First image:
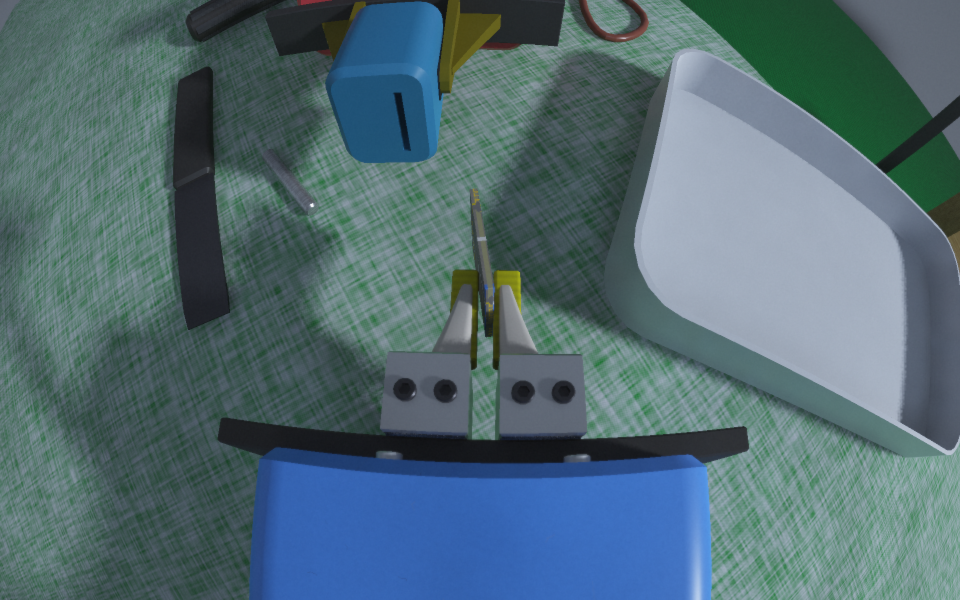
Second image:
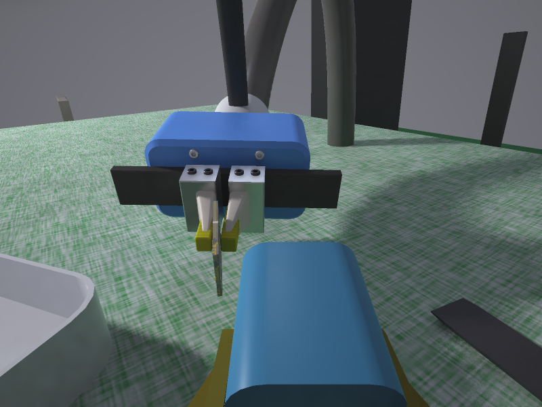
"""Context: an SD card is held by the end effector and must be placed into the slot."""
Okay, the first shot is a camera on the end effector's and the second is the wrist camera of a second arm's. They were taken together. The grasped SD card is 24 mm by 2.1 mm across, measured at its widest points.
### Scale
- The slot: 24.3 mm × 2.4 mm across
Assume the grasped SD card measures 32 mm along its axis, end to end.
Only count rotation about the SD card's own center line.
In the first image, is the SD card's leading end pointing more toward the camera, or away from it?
away
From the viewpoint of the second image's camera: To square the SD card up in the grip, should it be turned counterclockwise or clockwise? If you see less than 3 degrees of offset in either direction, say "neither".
neither
